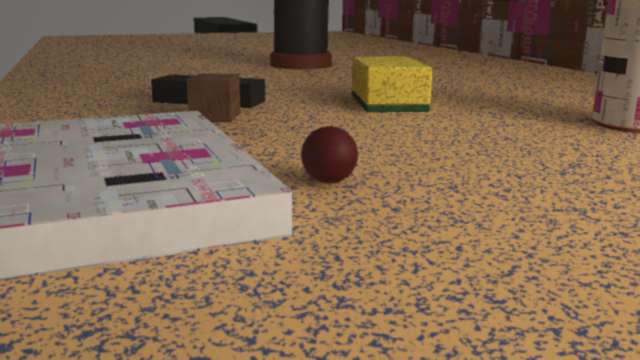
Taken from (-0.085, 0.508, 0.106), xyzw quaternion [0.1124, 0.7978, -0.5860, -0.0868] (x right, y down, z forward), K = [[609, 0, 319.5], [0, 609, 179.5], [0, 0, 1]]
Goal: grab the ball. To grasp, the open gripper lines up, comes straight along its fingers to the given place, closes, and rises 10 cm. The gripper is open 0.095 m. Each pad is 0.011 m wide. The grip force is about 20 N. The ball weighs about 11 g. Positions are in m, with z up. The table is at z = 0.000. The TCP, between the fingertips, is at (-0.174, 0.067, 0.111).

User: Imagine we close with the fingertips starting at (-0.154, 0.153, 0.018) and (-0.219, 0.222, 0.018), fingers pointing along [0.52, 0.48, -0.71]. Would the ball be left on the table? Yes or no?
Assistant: No

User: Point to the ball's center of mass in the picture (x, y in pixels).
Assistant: (329, 154)
